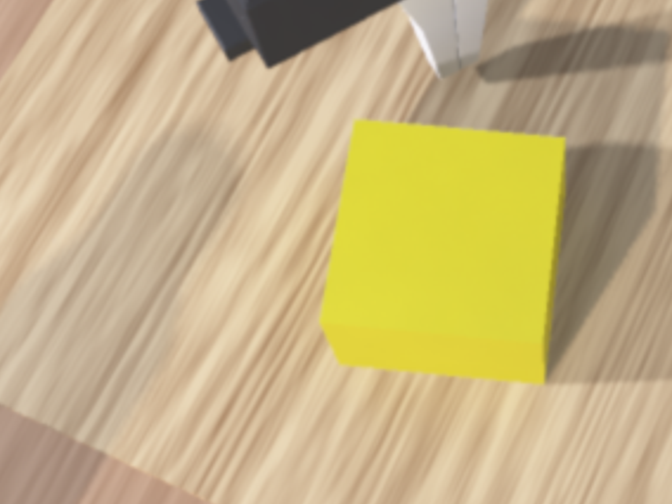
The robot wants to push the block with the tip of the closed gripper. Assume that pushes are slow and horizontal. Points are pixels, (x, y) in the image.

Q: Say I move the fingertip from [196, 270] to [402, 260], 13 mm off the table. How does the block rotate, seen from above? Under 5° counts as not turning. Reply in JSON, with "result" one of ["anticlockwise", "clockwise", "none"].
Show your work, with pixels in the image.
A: In the image, it goes mostly right.
The center of mass is at [450, 253]. Projected to the push's height, it's at [451, 259].
The push's line passes through the center of mass.
Pushing right, through the center of mass, slides it with almost no turn.
Answer: {"result": "none"}
